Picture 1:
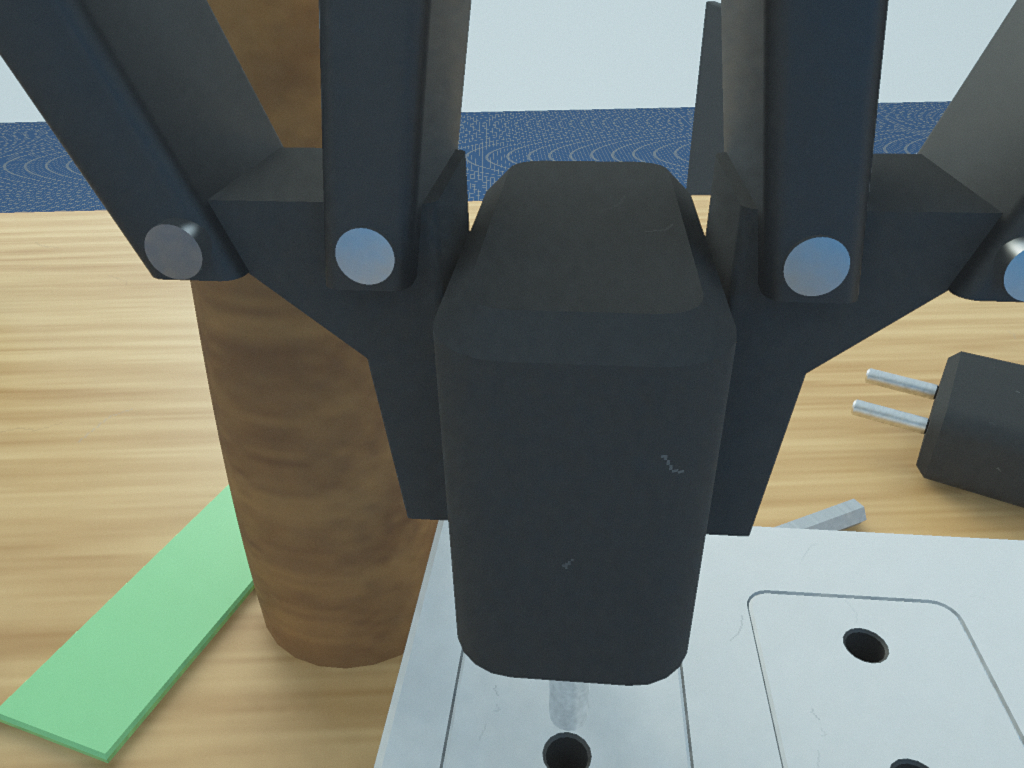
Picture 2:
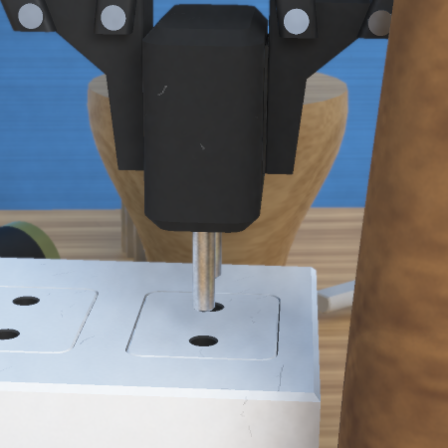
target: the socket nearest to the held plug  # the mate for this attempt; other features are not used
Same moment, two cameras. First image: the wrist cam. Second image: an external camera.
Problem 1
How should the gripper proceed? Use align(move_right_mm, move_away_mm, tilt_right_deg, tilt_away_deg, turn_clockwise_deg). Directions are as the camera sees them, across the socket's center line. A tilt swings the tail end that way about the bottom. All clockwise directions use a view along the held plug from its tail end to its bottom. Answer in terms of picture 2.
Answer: align(0.0, 0.3, 0, 0, 0)
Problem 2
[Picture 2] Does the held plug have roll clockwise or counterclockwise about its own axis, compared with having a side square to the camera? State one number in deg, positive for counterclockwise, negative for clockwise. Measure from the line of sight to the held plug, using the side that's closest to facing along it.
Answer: -4
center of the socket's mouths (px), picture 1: [569, 685]
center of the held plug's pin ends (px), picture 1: [570, 647]
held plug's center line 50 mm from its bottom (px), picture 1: [584, 276]
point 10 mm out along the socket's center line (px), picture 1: [571, 632]
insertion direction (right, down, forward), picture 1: [0.01, 0.85, 0.52]
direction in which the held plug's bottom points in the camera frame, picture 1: [0.01, 0.85, 0.52]
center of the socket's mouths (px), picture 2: [207, 323]
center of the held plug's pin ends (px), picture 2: [207, 292]
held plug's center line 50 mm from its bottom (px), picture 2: [209, 44]
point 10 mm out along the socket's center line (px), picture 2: [207, 277]
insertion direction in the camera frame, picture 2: [-0.01, 0.95, 0.32]
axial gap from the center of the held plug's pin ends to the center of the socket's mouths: 6.9 mm
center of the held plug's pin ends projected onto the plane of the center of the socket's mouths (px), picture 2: [207, 323]
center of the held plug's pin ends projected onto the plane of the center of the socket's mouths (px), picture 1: [569, 682]
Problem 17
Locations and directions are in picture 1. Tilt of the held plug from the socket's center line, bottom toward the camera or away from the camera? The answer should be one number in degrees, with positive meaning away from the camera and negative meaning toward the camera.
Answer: 0
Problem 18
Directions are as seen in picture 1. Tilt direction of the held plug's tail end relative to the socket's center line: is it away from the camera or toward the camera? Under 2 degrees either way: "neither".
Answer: neither
